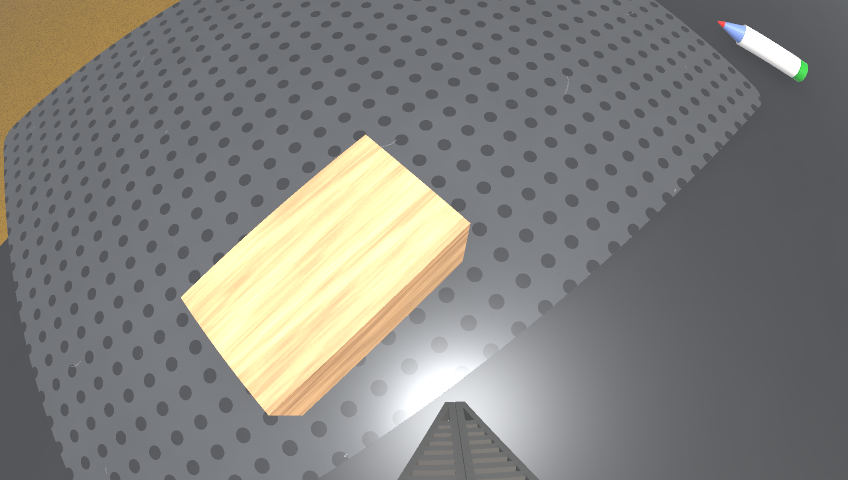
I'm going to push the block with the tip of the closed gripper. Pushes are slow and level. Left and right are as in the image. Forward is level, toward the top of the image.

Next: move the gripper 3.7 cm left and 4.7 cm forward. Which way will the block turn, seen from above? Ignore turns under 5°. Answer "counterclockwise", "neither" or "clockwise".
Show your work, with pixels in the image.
The push goes from (454, 406) to (366, 294).
In the image, it goes mostly up.
The center of mass is at (330, 279). Projected to the push's height, it's at (333, 284).
The push's line passes right of the center of mass.
Pushing up, right of the center of mass, turns it counterclockwise.
Answer: counterclockwise

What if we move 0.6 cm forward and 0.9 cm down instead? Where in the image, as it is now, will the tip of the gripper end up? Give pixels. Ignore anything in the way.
(453, 392)

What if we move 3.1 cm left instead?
(376, 406)

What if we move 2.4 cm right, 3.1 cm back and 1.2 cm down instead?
(510, 474)

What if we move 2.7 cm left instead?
(387, 406)

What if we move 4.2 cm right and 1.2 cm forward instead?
(556, 373)
